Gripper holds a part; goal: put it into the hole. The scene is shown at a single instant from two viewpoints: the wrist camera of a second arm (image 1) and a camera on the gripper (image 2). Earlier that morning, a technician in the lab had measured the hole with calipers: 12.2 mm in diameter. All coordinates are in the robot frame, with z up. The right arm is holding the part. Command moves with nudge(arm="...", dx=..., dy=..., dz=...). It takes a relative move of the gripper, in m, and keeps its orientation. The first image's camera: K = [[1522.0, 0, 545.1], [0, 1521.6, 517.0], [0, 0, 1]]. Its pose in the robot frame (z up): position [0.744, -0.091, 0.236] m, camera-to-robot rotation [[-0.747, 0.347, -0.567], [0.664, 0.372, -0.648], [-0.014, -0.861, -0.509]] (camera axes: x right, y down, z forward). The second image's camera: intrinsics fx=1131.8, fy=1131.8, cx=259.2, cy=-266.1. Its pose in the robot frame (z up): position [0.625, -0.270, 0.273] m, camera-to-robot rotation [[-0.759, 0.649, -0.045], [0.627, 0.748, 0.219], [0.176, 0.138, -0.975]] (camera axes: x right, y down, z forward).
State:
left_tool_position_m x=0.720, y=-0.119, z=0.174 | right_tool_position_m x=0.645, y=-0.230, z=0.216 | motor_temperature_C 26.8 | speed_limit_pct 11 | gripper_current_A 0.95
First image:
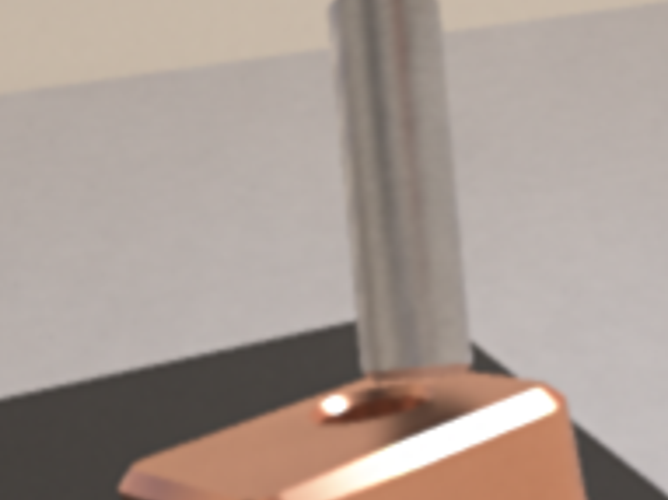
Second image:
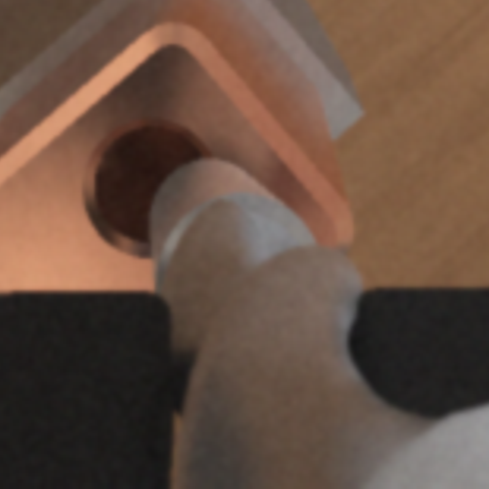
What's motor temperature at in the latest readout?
26.8 C
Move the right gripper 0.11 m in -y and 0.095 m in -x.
nudge(arm="right", dx=-0.095, dy=-0.110, dz=0.000)
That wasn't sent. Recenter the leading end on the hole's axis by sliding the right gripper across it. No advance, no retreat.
nudge(arm="right", dx=0.003, dy=-0.006, dz=-0.001)
